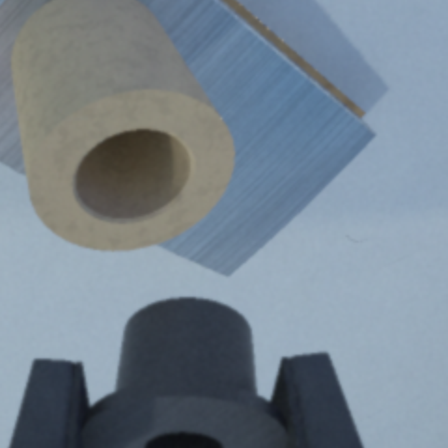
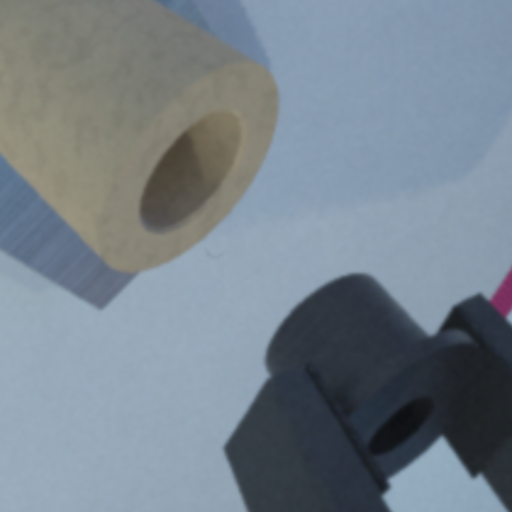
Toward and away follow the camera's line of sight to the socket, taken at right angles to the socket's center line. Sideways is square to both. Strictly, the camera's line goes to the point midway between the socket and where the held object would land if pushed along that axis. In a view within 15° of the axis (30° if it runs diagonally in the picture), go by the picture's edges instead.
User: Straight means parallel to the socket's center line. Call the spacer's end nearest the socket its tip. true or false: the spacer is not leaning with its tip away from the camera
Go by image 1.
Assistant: false

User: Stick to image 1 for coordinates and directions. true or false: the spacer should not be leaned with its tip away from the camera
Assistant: true

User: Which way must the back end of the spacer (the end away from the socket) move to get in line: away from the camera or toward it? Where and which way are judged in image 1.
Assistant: Away from the camera

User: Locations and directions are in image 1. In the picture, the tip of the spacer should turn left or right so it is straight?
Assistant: left

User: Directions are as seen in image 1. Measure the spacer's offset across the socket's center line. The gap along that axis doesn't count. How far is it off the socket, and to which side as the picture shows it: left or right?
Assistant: 1.5 mm to the left

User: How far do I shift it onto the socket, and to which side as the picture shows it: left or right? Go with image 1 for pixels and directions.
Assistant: 1.5 mm to the right

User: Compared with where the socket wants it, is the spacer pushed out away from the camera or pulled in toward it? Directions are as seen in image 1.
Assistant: Pushed out

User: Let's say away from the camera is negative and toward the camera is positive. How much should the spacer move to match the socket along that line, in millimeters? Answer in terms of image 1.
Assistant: +5.3 mm
